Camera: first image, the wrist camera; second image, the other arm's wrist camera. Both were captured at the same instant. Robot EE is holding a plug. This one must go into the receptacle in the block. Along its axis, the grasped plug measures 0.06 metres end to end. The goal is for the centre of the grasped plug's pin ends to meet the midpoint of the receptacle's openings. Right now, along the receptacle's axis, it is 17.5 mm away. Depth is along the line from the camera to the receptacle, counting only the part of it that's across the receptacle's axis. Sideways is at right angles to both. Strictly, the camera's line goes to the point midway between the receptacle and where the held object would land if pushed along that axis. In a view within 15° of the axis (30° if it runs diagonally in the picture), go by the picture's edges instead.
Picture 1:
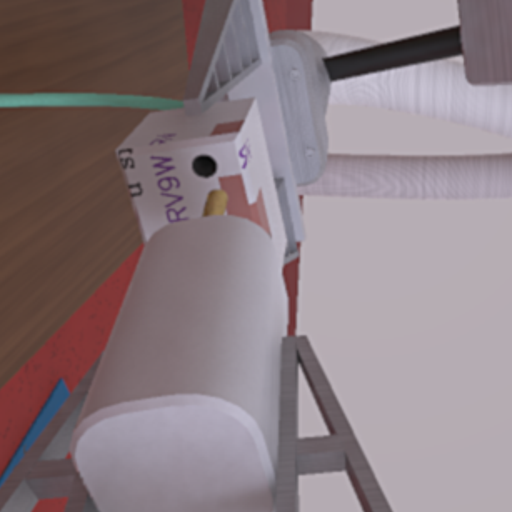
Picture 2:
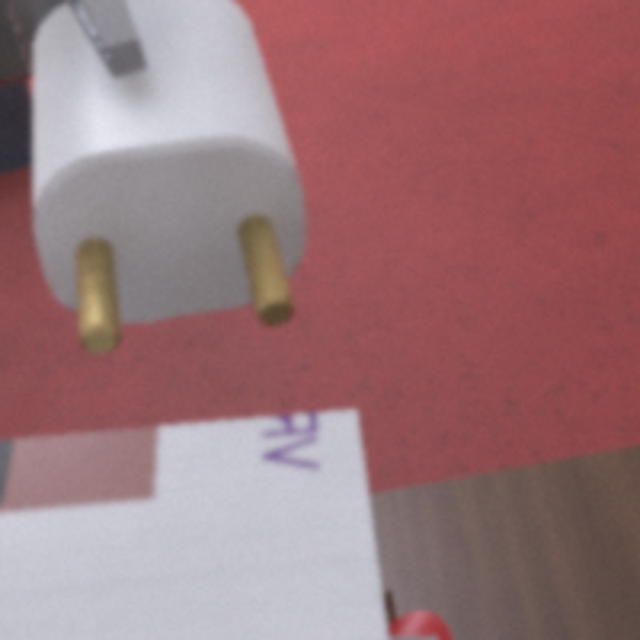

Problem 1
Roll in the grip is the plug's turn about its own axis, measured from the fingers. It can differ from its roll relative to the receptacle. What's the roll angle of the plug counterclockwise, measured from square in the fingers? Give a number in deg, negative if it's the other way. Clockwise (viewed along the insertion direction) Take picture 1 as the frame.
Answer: 6
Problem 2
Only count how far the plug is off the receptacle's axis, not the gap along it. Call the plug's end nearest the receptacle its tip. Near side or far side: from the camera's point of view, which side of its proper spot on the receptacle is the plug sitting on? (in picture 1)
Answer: Near side
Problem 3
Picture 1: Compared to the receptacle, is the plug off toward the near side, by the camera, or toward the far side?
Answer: Toward the near side, 3 mm.
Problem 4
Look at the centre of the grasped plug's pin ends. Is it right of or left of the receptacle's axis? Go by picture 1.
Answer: right
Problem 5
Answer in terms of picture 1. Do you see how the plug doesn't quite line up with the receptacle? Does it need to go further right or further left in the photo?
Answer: It needs to go further left.
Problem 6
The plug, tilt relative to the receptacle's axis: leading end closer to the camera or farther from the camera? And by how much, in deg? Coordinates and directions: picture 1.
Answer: closer, 5°
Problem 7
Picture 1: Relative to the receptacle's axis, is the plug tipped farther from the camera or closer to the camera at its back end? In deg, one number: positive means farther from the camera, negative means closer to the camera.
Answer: 5
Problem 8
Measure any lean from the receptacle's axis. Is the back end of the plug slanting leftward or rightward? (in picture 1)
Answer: It slants rightward.
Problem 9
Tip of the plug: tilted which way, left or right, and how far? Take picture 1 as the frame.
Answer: 5° to the left
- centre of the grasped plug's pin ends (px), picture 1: (227, 232)
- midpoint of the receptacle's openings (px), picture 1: (213, 200)
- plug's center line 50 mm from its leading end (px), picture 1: (190, 421)
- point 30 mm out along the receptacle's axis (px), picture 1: (185, 265)
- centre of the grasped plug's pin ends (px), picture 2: (189, 327)
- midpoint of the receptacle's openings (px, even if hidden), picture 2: (195, 486)
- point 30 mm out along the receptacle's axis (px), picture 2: (198, 305)
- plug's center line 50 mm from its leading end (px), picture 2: (153, 102)
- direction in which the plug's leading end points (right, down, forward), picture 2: [0.25, 0.59, -0.77]
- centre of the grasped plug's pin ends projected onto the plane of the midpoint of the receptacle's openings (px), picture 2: (186, 439)
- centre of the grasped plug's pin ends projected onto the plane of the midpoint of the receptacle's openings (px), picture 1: (239, 197)
